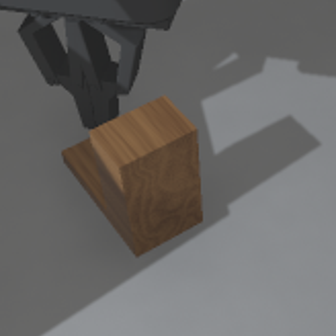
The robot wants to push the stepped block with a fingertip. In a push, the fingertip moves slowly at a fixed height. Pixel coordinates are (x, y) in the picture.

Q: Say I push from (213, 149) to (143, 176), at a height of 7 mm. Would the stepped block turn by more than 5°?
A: Yes
